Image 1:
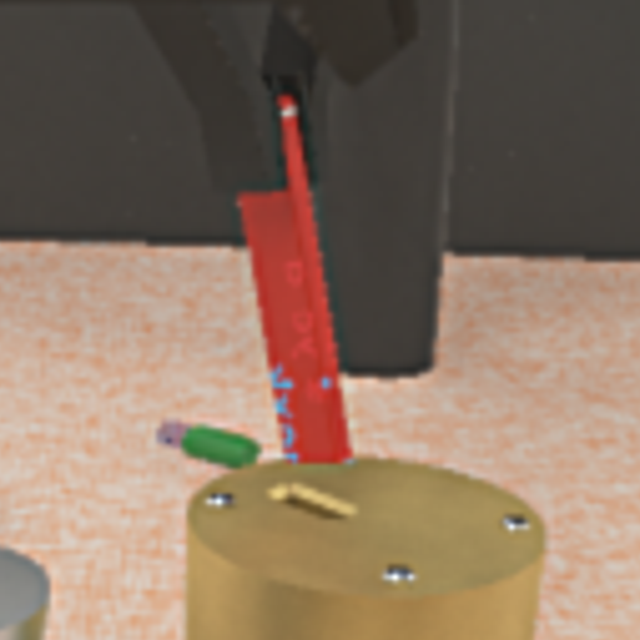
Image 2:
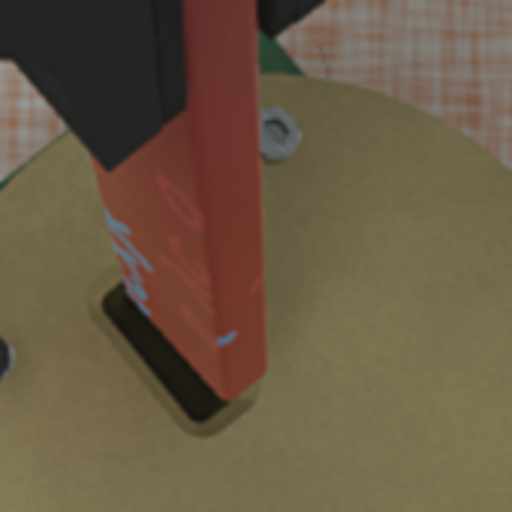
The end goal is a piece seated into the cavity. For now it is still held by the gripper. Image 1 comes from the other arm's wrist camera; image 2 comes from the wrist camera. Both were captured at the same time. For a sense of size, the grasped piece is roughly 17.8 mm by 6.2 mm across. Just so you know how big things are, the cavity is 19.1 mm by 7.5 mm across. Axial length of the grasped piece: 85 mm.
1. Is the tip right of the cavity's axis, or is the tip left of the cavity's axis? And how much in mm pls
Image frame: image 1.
1 mm right
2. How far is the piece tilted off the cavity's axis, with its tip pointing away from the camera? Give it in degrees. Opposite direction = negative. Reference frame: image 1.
-9
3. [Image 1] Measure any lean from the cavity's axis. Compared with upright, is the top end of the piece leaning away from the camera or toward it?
away
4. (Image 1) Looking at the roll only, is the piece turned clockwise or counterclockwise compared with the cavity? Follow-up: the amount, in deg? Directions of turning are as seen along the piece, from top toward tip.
0°
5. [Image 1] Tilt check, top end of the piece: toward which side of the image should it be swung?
Right
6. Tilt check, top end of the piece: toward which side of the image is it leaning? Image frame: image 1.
Left
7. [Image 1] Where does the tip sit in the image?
(319, 461)
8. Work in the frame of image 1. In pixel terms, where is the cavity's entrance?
(311, 501)
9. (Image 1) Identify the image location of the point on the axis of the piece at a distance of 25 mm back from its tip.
(301, 357)
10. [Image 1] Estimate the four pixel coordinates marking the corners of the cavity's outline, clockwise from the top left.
(271, 493), (293, 486), (351, 509), (330, 517)
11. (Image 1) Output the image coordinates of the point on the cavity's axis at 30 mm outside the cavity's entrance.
(318, 381)
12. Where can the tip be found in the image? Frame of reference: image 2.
(196, 329)
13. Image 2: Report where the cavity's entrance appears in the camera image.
(173, 343)
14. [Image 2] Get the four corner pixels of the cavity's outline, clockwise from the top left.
(96, 298), (146, 259), (250, 387), (200, 427)
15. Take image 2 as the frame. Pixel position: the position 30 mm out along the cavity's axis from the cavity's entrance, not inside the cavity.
(214, 291)
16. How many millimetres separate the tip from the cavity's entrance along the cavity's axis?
10 mm
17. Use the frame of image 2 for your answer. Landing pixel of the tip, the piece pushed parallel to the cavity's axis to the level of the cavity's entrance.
(183, 345)
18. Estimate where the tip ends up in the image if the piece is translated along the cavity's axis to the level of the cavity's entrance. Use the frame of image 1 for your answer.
(316, 502)
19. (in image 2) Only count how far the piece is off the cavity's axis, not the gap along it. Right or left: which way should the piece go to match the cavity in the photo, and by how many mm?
Left, 1 mm
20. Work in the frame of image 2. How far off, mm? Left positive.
-1 mm
